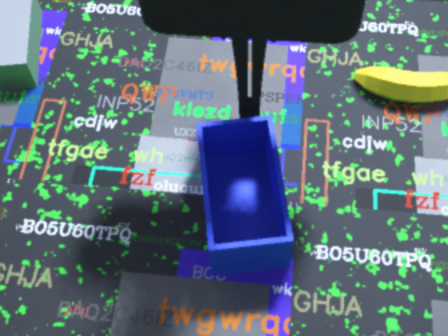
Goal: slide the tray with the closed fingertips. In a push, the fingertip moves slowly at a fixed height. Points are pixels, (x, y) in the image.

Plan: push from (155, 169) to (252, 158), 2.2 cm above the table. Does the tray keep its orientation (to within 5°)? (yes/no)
no
